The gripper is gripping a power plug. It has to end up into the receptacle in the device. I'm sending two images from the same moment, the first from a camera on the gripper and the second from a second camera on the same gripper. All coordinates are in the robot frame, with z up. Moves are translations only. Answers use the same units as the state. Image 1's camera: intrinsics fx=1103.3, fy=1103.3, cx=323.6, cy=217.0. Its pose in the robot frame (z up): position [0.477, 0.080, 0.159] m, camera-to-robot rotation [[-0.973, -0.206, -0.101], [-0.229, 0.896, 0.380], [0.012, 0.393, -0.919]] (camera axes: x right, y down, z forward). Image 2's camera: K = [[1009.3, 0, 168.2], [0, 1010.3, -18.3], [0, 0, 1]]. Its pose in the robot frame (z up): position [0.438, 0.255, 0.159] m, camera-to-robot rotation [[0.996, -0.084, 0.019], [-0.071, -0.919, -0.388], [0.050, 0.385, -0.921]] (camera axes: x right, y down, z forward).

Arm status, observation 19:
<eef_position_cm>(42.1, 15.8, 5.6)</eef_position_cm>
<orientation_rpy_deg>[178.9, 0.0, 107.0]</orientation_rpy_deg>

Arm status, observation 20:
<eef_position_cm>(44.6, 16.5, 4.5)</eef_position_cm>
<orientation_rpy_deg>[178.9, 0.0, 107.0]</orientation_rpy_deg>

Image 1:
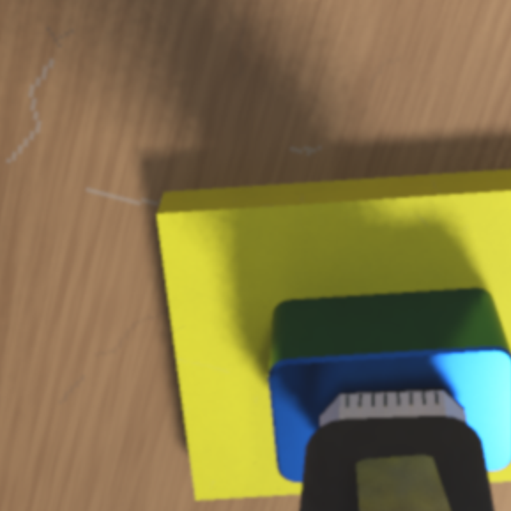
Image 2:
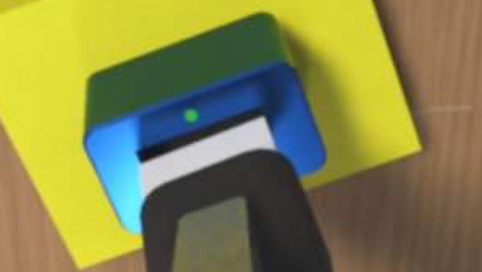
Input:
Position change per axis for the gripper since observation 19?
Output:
(2.5, 0.7, -1.1)
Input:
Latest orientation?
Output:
[178.9, 0.0, 107.0]
